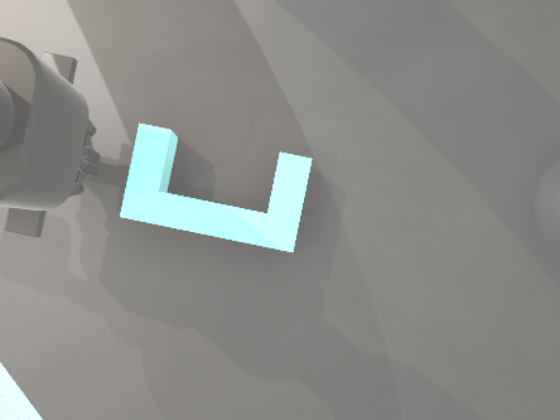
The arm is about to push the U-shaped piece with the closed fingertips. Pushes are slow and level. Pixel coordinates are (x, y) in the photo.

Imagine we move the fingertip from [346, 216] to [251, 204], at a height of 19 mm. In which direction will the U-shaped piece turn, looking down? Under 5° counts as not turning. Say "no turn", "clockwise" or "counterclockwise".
no turn
